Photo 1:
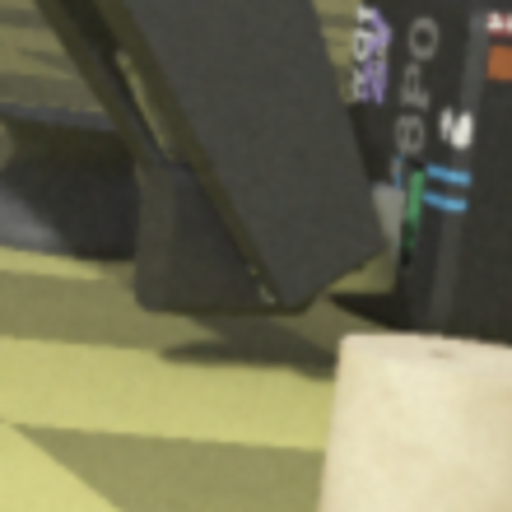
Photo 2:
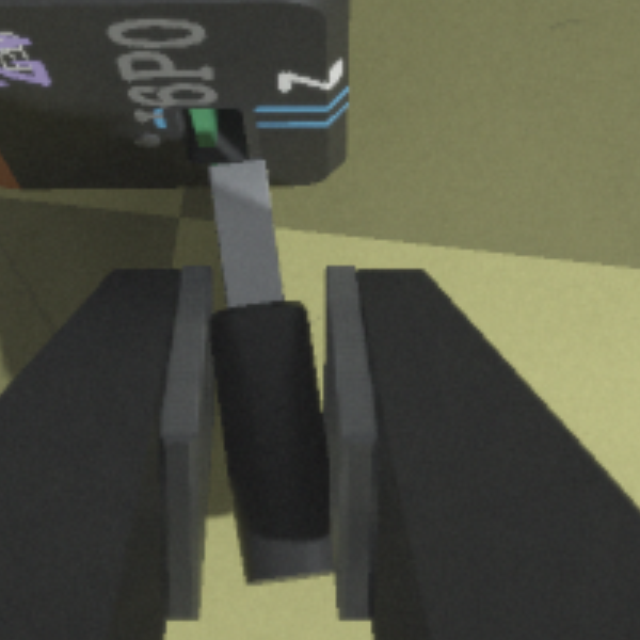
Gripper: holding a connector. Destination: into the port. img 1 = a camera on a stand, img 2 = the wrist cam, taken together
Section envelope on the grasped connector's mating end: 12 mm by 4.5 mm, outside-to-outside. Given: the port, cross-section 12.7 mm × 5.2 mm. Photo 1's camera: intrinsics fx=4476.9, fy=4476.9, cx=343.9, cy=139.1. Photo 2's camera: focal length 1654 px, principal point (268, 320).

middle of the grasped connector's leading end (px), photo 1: (390, 237)
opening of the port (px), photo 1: (407, 213)
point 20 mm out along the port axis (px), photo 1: (256, 200)
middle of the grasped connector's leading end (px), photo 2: (237, 180)
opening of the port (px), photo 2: (213, 136)
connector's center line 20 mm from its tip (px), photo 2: (270, 420)
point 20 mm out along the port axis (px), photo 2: (211, 379)
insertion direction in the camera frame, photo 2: [0.00, -0.97, 0.24]
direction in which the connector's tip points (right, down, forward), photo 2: [-0.14, -0.98, 0.18]
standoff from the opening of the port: 2.8 mm
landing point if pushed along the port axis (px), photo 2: (237, 148)
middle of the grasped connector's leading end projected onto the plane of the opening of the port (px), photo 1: (411, 239)
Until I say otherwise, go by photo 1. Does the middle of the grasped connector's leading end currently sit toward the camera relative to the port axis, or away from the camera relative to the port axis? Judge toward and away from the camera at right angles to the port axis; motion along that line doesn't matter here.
toward
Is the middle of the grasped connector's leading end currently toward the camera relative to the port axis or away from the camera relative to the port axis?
toward
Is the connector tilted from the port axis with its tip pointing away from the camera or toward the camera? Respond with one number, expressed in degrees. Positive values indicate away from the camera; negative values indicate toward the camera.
+7.1
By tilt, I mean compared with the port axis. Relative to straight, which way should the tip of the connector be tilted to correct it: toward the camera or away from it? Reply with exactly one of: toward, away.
toward
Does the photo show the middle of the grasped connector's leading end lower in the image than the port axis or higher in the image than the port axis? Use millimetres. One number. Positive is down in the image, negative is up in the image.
+3.0
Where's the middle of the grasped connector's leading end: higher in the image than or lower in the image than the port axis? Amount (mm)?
3.0 mm lower
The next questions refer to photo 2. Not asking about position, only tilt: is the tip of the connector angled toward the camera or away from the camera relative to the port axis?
toward
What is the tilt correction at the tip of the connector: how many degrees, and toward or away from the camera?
3.2° away from the camera
